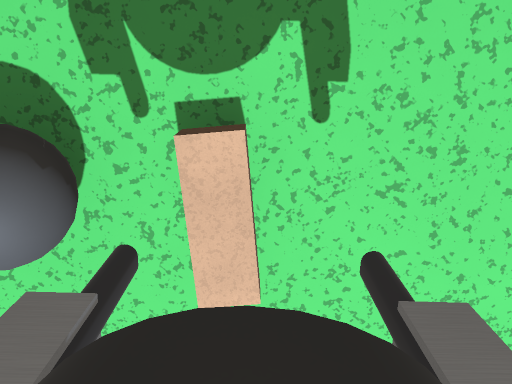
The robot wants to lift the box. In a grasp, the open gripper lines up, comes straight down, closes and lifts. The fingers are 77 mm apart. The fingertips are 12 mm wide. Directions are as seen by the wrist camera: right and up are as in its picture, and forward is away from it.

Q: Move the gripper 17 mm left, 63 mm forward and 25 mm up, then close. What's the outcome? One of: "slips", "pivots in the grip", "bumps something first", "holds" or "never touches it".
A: holds

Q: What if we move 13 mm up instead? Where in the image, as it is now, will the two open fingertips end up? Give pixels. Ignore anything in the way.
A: (139, 222) and (359, 228)

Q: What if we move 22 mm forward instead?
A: (155, 249) and (345, 254)

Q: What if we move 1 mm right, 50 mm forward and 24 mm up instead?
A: (172, 189) and (334, 194)

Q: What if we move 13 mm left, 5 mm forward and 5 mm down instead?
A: (108, 269) and (320, 275)

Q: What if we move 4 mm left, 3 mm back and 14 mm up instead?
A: (124, 218) and (348, 224)
